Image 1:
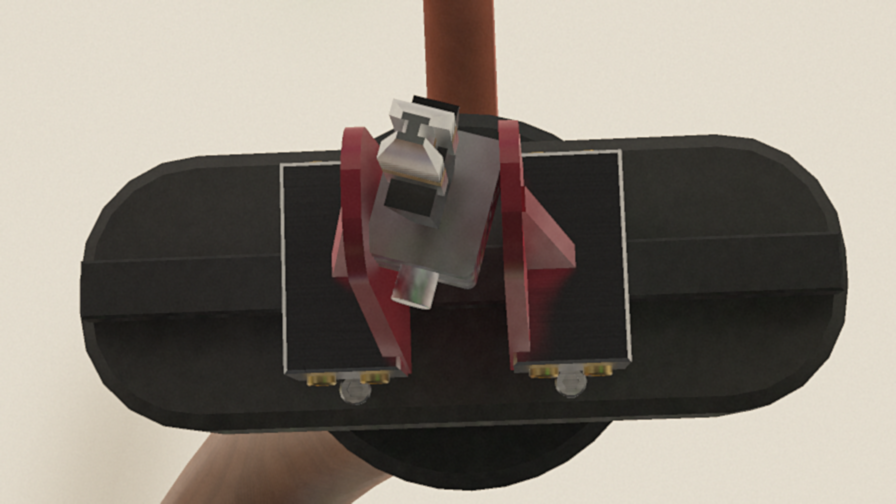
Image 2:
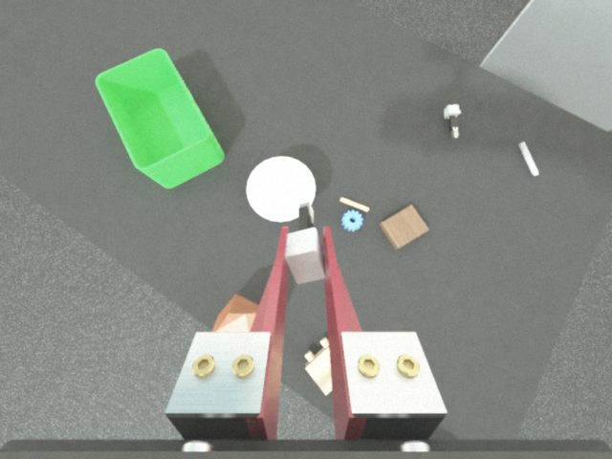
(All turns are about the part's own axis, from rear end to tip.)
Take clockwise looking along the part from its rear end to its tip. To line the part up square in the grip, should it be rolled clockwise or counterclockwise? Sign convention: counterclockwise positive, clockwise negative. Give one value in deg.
-17
